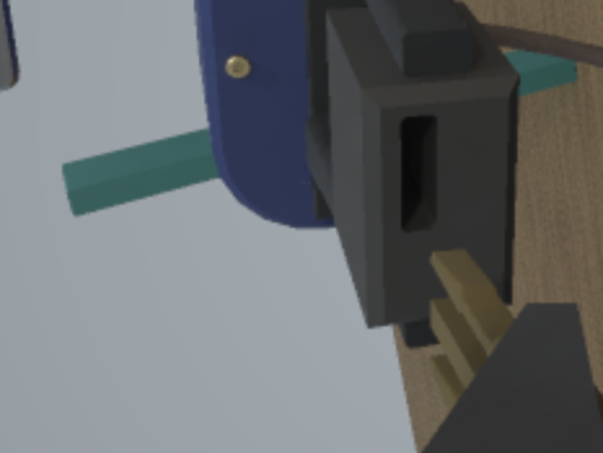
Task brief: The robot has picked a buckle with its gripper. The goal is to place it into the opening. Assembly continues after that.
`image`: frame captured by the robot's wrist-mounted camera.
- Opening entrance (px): (419,174)
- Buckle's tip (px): (447,309)
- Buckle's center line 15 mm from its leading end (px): (479,363)
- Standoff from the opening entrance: 20 mm
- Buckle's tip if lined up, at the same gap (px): (456,252)
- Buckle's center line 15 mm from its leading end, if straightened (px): (479,385)
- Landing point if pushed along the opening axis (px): (411,226)

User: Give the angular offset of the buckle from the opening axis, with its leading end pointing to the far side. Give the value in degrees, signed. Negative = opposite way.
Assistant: 10

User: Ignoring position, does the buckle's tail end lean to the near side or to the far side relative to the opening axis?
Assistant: Near side

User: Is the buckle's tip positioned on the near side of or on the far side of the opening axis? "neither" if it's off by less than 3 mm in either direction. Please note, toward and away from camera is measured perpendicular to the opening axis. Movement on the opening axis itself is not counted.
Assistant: Far side

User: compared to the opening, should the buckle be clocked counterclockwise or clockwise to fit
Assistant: counterclockwise

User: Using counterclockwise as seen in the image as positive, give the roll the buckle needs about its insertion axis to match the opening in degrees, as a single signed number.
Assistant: 4

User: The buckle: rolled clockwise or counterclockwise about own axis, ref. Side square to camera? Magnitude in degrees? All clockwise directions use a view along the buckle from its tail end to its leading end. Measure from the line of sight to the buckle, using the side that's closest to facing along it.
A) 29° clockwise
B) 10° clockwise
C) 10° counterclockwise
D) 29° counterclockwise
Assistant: A

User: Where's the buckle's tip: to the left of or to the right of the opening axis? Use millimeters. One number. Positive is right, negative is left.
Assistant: -4
